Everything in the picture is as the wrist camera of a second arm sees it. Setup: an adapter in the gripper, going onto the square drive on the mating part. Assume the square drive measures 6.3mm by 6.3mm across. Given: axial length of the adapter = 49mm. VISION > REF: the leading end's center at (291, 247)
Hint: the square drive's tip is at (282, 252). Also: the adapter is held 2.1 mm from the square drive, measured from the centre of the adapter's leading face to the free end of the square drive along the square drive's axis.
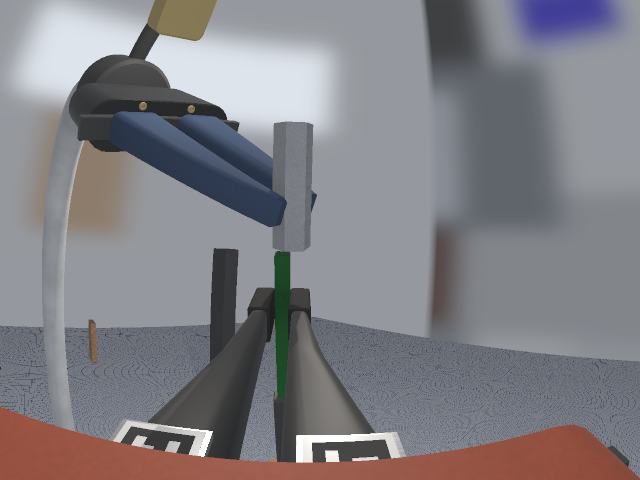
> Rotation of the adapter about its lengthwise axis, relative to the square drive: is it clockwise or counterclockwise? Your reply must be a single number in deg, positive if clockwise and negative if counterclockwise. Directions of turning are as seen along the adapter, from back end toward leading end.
19
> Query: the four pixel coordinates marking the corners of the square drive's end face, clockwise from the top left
(276, 251), (289, 251), (288, 254), (275, 254)
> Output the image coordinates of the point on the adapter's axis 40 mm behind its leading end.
(293, 146)
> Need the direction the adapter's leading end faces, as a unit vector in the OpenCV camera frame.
[-0.03, 0.97, 0.22]
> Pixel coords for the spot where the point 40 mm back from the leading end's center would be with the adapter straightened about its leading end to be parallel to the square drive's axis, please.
(293, 146)
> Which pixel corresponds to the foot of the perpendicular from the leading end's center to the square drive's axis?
(282, 247)
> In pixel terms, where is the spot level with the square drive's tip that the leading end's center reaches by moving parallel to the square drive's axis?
(291, 252)
